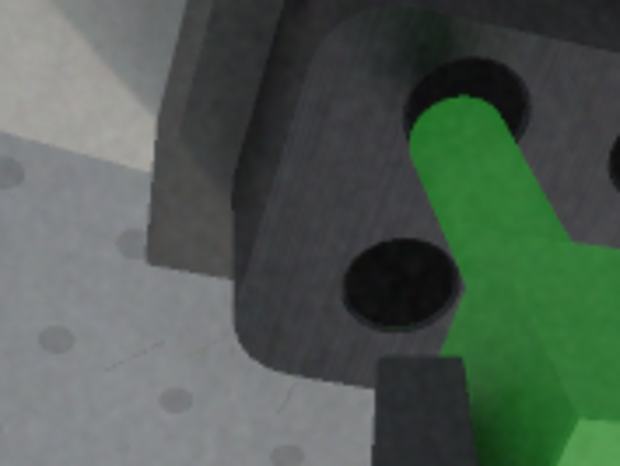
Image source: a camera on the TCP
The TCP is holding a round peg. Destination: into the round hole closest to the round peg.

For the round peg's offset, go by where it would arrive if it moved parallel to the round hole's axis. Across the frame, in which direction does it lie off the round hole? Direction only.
left
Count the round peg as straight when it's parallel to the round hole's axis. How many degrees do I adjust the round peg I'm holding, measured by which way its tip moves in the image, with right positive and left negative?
6°
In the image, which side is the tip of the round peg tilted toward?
Left
